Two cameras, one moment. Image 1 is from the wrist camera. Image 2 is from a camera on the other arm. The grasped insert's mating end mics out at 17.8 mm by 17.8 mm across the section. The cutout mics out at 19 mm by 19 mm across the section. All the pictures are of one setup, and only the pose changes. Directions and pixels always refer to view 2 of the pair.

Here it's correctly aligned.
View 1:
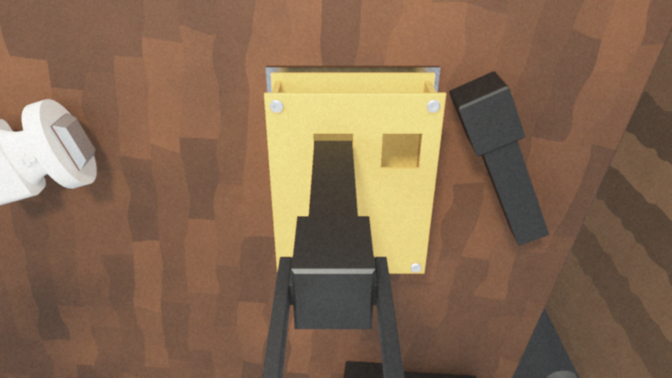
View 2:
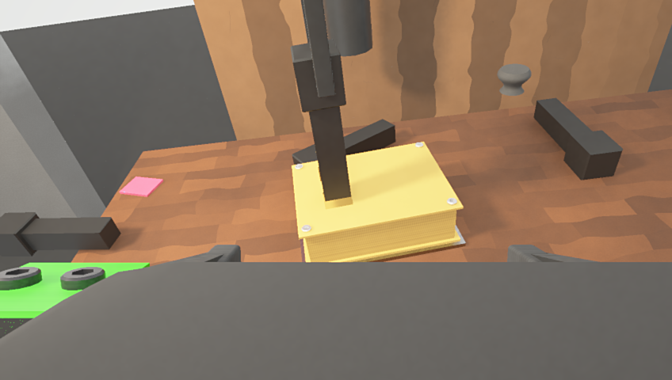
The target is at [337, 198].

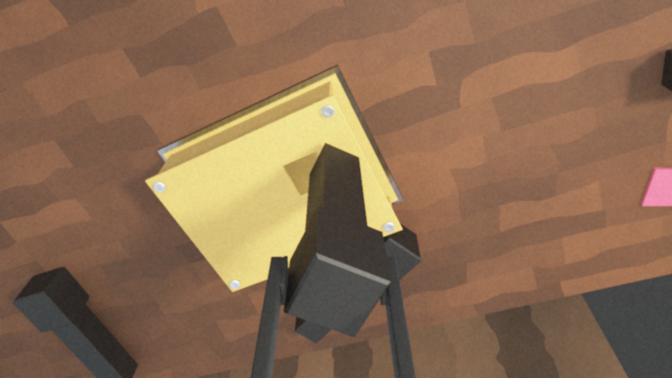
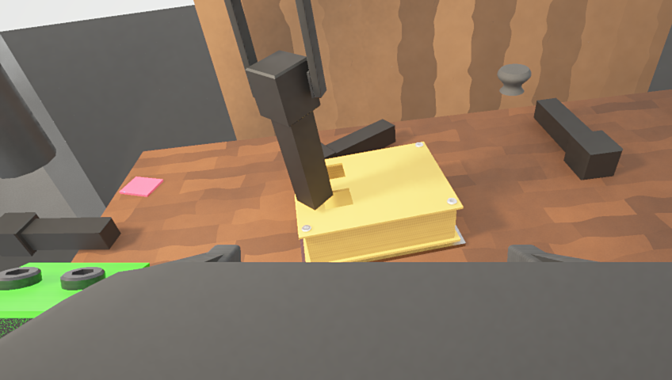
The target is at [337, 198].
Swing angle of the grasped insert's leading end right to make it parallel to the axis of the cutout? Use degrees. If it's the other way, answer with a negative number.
-3
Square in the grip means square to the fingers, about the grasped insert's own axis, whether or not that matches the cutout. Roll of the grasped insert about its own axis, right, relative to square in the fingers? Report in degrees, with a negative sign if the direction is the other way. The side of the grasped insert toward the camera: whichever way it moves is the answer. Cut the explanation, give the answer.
-25
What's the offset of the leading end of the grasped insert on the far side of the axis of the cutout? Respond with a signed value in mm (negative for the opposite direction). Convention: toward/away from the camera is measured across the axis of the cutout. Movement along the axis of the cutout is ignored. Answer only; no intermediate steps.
-1
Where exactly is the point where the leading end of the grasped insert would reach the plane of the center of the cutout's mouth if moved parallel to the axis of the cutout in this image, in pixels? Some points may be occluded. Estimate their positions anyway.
[316, 203]
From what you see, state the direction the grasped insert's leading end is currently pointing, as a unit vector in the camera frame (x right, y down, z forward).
[0.17, 0.74, 0.65]

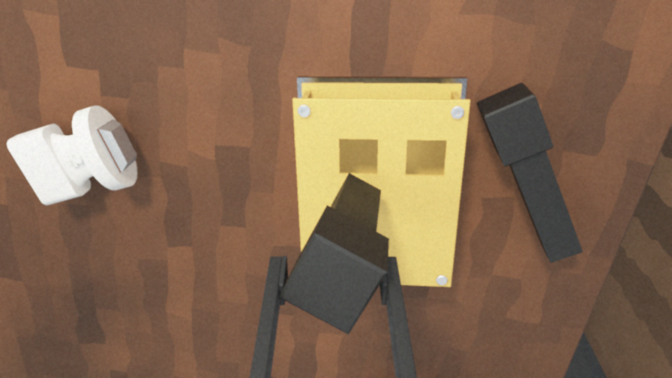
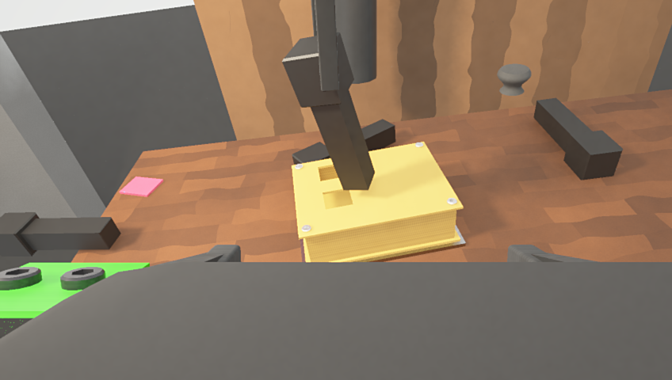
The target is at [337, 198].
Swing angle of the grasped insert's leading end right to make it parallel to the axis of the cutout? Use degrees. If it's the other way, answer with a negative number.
-10
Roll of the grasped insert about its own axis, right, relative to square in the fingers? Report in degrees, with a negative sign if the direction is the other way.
-28
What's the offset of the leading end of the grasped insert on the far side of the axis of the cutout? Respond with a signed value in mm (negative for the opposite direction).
1
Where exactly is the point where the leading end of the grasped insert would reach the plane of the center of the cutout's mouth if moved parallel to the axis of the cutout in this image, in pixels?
[361, 194]
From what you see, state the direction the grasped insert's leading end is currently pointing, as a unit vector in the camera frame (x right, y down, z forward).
[0.30, 0.72, 0.63]

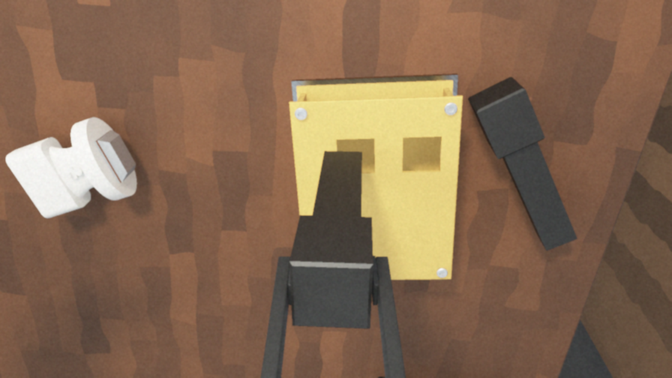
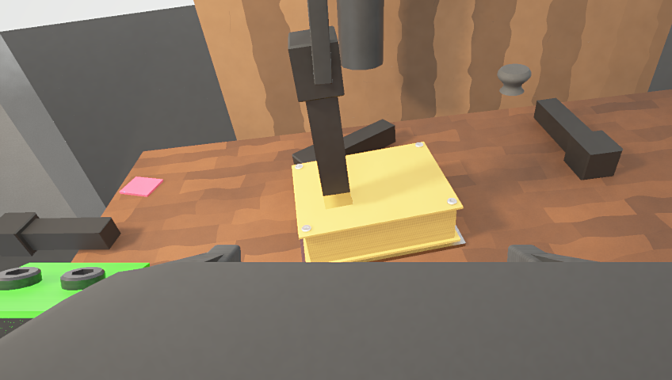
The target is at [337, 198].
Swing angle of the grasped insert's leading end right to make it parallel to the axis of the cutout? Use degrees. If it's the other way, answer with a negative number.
0
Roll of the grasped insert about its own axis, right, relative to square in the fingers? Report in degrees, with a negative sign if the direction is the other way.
0
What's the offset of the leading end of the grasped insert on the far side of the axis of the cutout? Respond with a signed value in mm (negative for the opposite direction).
-6
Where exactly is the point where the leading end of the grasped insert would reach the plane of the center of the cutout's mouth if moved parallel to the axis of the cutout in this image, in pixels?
[338, 203]
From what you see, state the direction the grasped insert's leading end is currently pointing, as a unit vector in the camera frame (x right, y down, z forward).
[0.12, 0.78, 0.61]

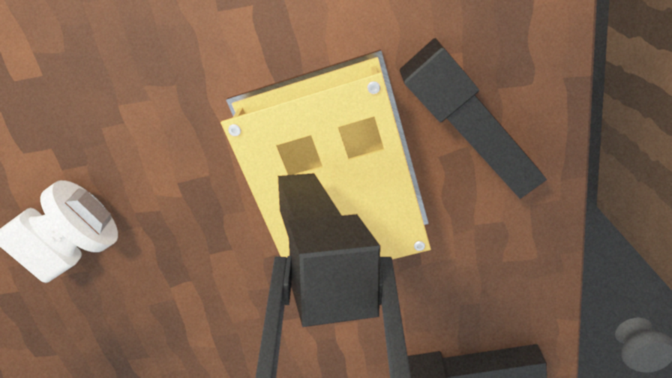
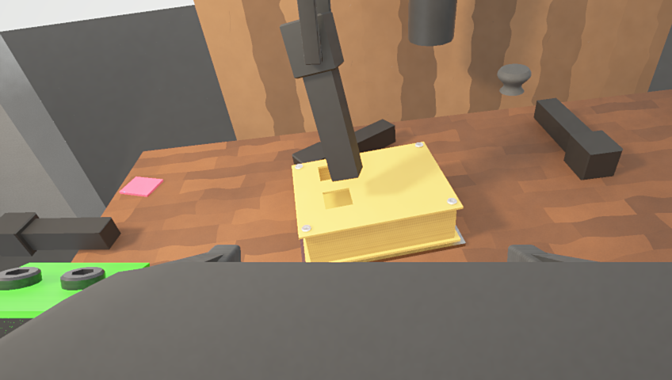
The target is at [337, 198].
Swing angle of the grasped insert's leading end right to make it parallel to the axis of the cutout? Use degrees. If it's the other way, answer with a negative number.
-7
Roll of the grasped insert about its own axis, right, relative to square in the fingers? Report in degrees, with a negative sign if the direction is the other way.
1
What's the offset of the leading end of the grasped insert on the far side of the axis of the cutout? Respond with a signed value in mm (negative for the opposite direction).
-3
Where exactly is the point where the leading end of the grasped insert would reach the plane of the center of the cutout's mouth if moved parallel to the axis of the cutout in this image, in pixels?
[351, 198]
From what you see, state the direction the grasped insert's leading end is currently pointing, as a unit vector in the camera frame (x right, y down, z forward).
[0.25, 0.89, 0.38]

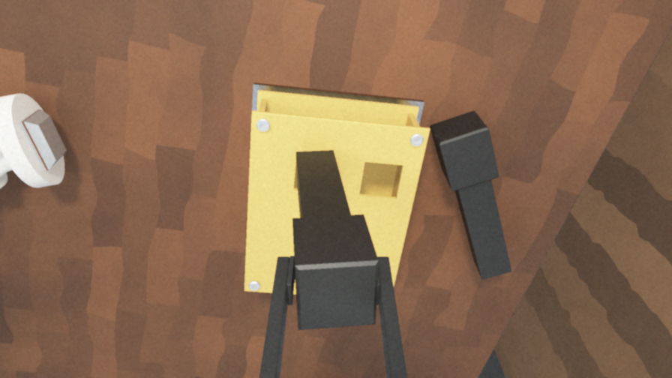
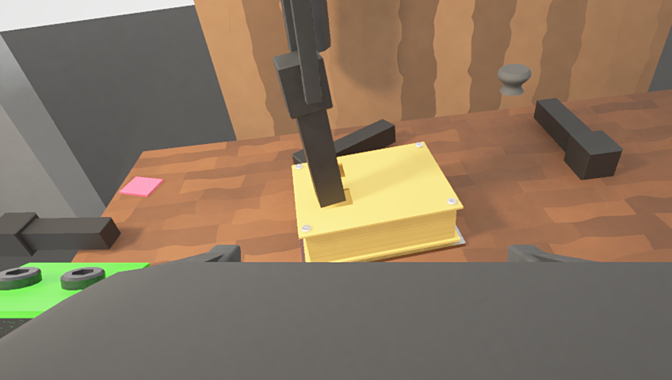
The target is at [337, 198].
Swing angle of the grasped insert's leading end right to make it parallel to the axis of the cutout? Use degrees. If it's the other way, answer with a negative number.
-3
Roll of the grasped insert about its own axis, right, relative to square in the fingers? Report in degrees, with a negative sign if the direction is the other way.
0
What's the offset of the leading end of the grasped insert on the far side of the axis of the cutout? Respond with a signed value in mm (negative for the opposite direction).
0
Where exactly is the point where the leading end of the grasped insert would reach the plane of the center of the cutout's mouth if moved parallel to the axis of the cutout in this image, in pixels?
[330, 199]
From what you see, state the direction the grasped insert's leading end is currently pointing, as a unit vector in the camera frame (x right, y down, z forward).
[0.18, 0.81, 0.56]
